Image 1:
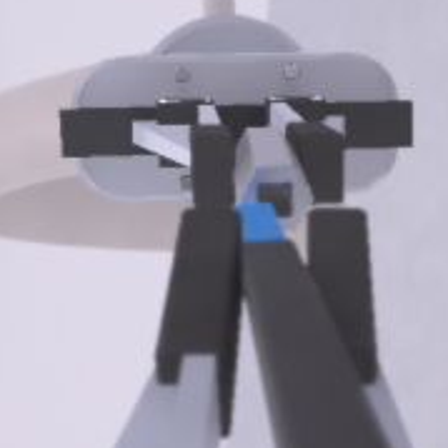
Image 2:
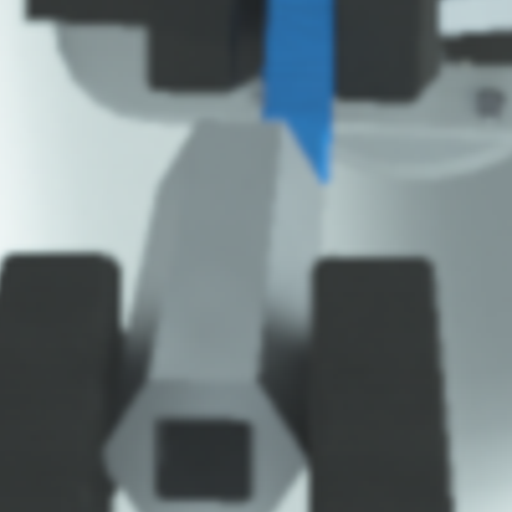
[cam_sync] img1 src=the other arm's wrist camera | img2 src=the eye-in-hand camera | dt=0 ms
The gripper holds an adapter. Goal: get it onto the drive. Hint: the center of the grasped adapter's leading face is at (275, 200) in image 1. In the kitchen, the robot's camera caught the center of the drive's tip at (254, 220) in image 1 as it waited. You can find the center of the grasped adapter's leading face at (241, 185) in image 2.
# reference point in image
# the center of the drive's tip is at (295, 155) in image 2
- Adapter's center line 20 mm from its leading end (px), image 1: (269, 178)
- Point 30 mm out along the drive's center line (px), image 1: (245, 193)
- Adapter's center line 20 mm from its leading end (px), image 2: (226, 291)
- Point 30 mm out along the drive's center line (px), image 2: (289, 329)
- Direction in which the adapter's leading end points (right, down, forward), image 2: [0.05, -0.48, 0.87]
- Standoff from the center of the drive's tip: 10 mm
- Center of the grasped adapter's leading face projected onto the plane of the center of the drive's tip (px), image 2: (244, 135)
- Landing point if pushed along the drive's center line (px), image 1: (279, 208)

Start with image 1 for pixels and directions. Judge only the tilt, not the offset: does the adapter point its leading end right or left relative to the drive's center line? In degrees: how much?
1° left

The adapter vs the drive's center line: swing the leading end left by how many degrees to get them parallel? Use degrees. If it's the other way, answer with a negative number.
-1

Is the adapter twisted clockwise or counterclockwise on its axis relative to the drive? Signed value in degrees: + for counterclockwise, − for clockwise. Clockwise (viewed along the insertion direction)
+2

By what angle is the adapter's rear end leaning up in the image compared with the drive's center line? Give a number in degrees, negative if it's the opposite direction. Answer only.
+4

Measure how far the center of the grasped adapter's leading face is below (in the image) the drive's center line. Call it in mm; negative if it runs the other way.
-2

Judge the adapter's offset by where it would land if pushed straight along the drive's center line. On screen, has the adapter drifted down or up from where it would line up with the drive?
Up
